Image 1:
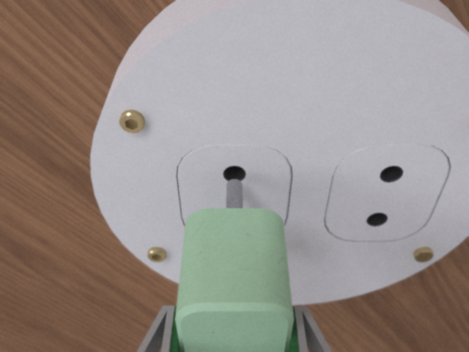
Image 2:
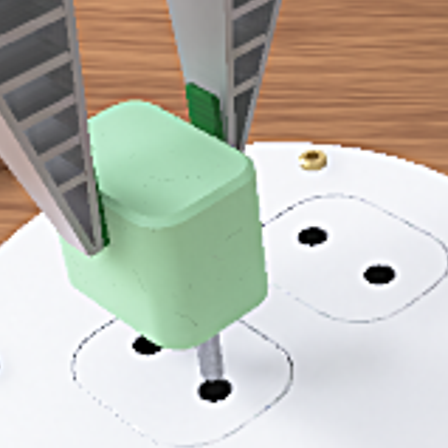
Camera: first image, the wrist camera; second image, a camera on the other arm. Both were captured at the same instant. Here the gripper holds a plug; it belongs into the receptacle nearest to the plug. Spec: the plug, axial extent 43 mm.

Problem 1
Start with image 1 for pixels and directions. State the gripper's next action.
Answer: It's lined up and straight, so guide it straight in.
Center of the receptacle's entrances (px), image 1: (234, 198)
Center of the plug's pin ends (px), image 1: (234, 207)
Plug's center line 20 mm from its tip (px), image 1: (234, 264)
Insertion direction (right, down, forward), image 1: [0.00, -0.68, 0.73]
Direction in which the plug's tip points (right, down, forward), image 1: [0.00, -0.68, 0.73]
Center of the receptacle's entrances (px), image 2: (181, 366)
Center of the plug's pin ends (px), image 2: (178, 351)
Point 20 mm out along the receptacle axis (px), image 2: (167, 283)
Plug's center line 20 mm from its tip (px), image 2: (164, 265)
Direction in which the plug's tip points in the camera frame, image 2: [0.07, 0.73, 0.68]
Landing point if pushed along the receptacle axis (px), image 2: (181, 366)
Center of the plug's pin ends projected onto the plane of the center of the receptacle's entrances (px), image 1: (234, 198)
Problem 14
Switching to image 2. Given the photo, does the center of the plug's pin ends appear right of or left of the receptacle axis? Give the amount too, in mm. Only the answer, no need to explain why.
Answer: 0 mm
